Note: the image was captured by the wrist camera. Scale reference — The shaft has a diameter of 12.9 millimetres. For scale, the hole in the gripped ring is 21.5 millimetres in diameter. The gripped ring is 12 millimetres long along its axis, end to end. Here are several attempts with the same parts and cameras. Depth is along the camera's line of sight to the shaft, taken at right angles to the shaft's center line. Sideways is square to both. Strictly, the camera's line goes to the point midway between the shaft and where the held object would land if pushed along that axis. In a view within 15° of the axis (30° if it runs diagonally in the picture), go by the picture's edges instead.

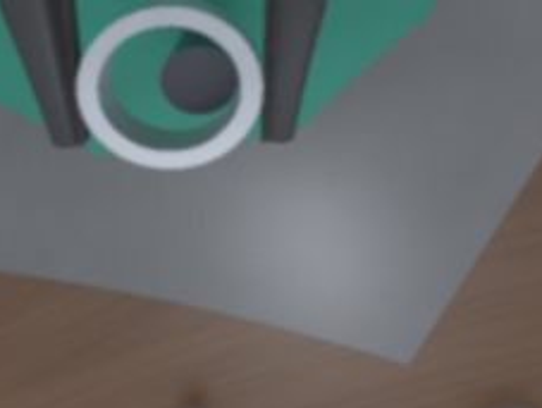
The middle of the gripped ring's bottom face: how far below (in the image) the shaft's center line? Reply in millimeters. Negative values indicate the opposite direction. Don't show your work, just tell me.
-1.5
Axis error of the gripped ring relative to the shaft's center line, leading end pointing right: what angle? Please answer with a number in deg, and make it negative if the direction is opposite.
0.2
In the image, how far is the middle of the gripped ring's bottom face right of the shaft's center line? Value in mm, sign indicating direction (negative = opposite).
-3.6
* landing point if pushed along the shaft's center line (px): (176, 73)

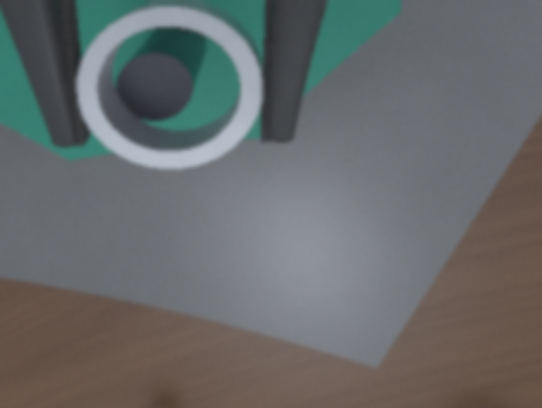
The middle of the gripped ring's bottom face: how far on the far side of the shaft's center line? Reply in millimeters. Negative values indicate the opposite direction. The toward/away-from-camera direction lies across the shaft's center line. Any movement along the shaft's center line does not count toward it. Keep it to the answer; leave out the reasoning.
-4.1
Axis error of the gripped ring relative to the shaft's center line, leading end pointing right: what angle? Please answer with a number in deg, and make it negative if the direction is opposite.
1.2
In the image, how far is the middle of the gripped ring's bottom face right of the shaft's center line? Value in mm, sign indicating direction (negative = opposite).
2.5
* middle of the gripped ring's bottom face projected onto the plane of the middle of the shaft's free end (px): (177, 73)
